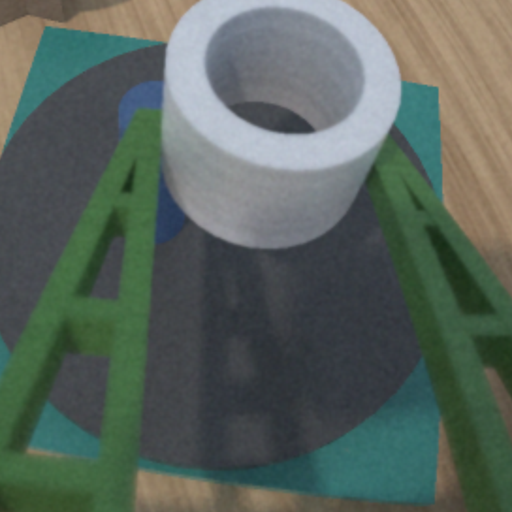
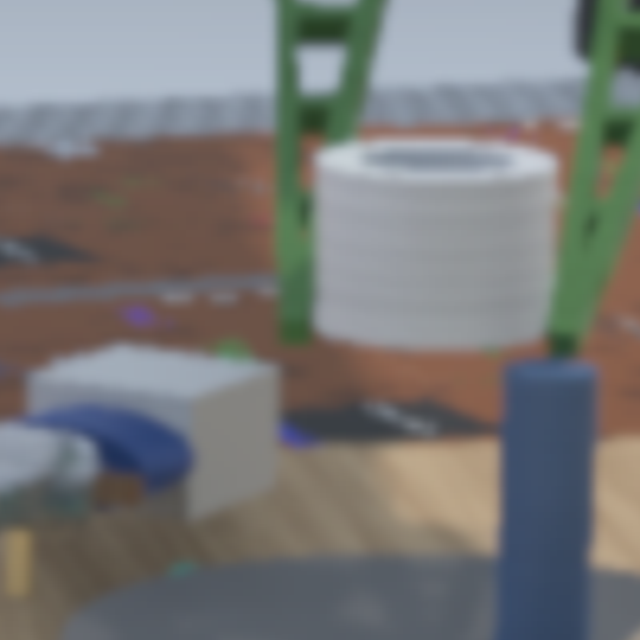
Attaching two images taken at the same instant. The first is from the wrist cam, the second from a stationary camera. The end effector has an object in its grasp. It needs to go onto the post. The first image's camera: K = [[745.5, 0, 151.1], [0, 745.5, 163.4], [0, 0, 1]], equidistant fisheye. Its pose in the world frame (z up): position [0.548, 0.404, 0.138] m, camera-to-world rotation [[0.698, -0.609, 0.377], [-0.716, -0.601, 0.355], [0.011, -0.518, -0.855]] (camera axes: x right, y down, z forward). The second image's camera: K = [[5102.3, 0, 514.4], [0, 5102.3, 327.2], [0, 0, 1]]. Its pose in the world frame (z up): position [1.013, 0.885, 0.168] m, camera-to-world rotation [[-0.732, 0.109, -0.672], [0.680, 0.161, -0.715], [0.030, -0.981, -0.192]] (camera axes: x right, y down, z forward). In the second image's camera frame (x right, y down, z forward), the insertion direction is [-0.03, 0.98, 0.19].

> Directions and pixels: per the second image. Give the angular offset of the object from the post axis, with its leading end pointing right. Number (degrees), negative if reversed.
+0.5

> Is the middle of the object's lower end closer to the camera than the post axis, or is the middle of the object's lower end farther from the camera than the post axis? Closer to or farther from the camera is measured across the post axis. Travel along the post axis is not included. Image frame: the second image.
Farther

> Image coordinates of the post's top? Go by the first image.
(156, 111)

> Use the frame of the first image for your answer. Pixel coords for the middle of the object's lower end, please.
(261, 157)

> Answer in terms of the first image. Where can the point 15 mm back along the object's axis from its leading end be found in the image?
(278, 95)

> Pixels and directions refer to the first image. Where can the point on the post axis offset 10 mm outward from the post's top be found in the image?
(158, 70)

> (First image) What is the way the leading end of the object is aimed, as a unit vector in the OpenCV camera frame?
[-0.02, 0.52, 0.86]

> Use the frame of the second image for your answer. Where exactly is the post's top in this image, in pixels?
(550, 368)

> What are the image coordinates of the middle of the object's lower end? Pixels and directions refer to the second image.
(433, 327)

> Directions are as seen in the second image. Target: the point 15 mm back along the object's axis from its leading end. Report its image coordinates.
(435, 207)

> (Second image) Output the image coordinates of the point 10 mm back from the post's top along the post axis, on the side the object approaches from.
(553, 287)

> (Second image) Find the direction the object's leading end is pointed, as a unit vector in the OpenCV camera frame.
[-0.02, 0.98, 0.19]

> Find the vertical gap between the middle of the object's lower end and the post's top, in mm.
2.6

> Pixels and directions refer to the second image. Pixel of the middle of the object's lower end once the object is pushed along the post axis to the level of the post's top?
(432, 348)

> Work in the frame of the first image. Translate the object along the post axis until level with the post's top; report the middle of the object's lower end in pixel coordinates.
(259, 166)
